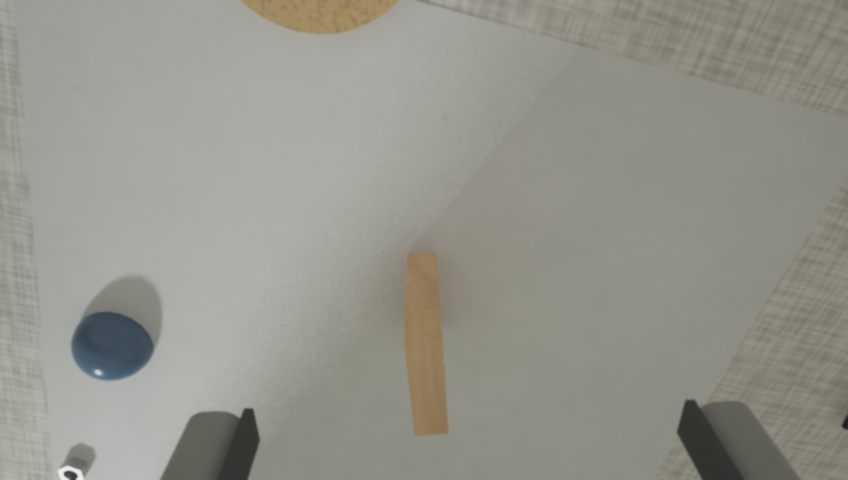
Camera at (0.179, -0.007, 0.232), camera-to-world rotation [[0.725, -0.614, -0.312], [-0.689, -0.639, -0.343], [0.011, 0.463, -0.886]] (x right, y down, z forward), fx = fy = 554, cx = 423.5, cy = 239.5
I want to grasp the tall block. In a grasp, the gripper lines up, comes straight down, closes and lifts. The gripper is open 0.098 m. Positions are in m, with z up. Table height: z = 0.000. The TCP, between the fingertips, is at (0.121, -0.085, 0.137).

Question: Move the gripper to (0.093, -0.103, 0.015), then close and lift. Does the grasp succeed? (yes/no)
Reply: yes

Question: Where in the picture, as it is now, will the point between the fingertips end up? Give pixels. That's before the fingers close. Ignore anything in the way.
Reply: (426, 270)

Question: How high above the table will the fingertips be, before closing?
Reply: 0.015 m
